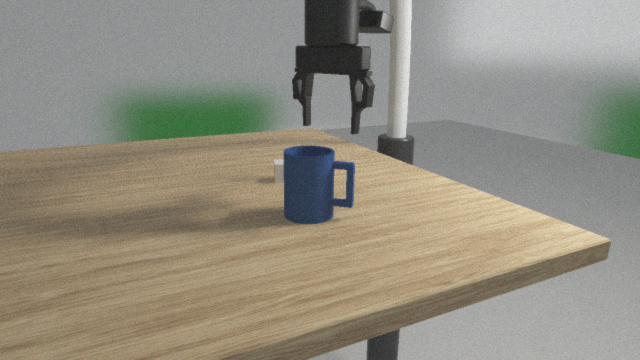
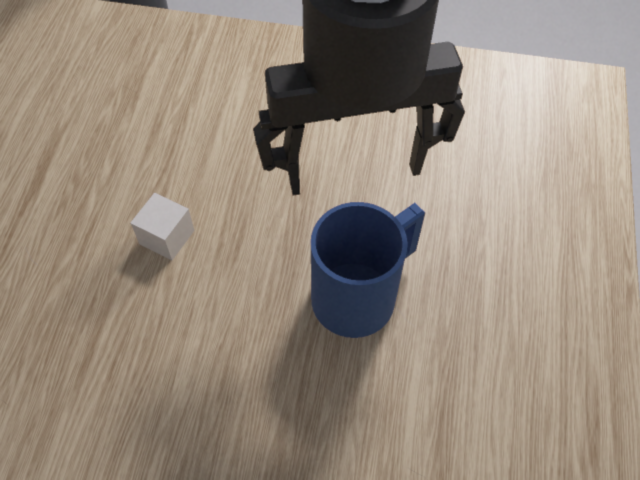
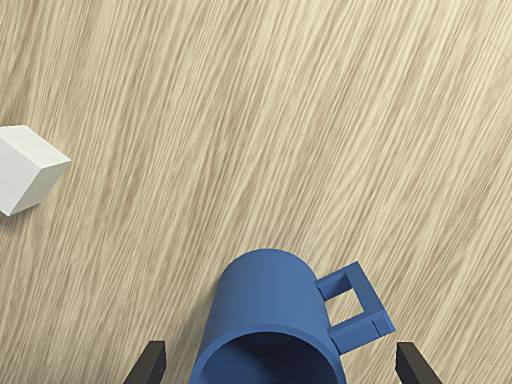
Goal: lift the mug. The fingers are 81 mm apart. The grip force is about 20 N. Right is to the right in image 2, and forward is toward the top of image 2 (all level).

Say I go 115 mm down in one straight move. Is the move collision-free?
No.
